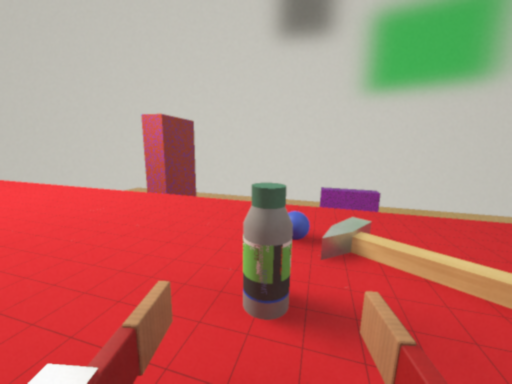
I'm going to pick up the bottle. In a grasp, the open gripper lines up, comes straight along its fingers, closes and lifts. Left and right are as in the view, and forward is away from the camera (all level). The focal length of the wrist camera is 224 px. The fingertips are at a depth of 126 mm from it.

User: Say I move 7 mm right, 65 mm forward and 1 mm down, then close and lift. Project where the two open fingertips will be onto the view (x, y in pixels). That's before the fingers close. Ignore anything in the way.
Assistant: [207, 251] and [333, 257]

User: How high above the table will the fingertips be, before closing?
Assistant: 46 mm

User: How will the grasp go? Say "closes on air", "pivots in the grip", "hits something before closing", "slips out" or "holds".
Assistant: holds

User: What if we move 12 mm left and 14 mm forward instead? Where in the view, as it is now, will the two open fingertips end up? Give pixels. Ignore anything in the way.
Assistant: [161, 286] and [331, 295]

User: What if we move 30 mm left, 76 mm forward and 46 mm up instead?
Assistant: [166, 195] and [290, 199]

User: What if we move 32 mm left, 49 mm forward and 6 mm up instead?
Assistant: [153, 252] and [290, 258]

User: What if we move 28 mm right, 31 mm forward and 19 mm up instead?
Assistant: [227, 247] and [385, 254]
